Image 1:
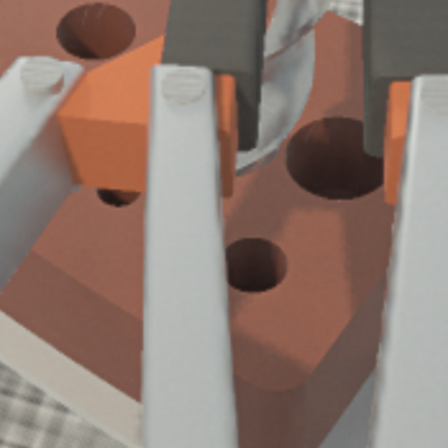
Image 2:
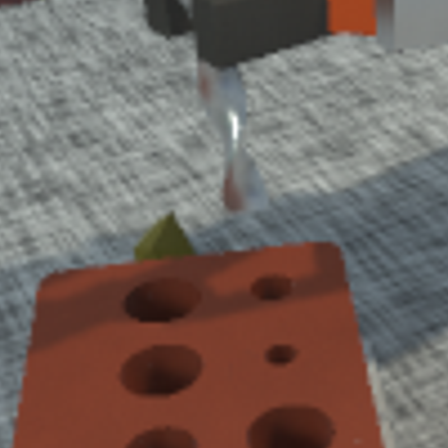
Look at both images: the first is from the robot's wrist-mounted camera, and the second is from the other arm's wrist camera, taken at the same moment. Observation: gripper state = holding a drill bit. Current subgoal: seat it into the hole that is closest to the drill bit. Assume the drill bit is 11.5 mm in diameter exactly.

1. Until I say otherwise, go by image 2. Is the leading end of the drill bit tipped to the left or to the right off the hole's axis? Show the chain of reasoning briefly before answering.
Leading end at [247, 208]
30 mm back along its center line: [222, 96]
If it were straight, that would be at [234, 102]
The difference has a component of 11.4 px to the left
At about 4.23 px/mm, that's 11.4 / 4.23 = 2.7 mm
Its tail end leans asin(2.7 / 30) = 5° that way, so its leading end points to the right
=> right
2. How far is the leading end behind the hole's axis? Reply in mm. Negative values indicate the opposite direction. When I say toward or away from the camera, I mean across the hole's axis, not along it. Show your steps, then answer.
Image 2: leading end at [247, 208], hole at [272, 287]
Image 1: leading end at [250, 157], hole at [253, 264]
Let g be the gap along the axis, d the offset away from image 2's camera, and s the offset to the right in image 2
s ≈ -3.9 mm
In image 2 it looks 20.5 mm out along the axis: 0.81 g + 0.58 d = 20.5
In image 1 it looks 17.8 mm out along the axis: 0.51 g - 0.49 d - 0.71 s = 17.8
Solving: g = 27.1 mm, d = -2.5 mm
=> -2.5
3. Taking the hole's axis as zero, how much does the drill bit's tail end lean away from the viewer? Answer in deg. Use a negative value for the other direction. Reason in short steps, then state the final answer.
If it were straight, the drill bit would be seen about 58° from end-on
It's seen about 67° from end-on
Its tail end leans 67 - 58 = 9° away from the viewer, so its leading end points toward the viewer
=> 9
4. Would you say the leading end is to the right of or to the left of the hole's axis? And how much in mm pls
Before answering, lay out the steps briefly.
Leading end at [247, 208], hole at [272, 287]
Gap along the axis ≈ 26.9 mm
Pushed straight in, it lands at [258, 294]
Its miss has a component of 14.9 px to the left
Scale that way ≈ 3.78 px/mm
Offset = 14.9 / 3.78 = 3.9 mm
=> left, 3.9 mm
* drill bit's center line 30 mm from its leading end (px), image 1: [284, 40]
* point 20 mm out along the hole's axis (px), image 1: [250, 204]
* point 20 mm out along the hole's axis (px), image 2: [265, 224]
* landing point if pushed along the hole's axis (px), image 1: [253, 243]
